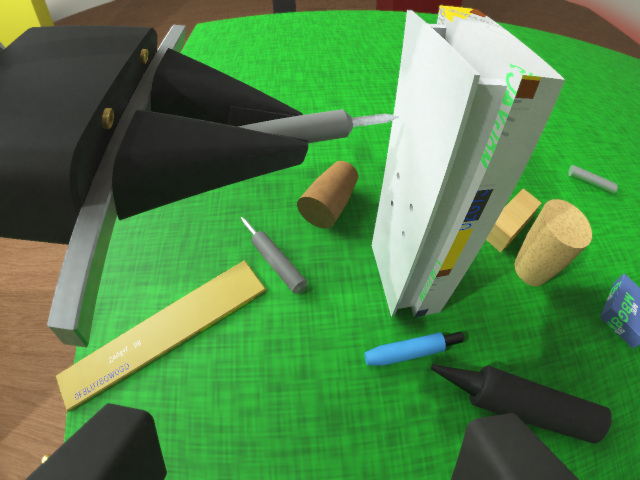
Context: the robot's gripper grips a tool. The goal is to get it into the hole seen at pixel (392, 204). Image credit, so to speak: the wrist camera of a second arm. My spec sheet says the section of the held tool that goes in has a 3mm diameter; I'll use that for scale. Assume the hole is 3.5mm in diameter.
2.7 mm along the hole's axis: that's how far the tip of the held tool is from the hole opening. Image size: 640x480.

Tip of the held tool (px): [398, 116]
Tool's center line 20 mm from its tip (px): [338, 124]
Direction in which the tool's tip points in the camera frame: [0.97, -0.20, 0.11]
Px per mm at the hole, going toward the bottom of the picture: 2.5
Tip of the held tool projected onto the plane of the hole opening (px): [406, 116]

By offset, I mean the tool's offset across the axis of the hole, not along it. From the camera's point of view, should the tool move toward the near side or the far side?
Toward the far side.

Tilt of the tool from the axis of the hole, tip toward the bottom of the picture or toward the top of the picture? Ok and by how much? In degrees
Up, 3.3°

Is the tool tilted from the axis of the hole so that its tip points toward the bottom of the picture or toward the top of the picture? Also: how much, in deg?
Up, 3.3°
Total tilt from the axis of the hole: 4.6°
